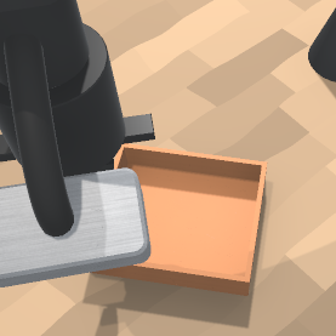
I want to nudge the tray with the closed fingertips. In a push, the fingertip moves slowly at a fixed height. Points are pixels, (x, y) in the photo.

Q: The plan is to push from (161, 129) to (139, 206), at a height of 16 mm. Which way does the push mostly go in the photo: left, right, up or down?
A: down

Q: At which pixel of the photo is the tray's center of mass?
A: (181, 218)

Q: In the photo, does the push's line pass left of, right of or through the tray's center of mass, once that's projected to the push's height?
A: Left of it

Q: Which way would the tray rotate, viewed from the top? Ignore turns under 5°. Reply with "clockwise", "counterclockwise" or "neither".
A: counterclockwise
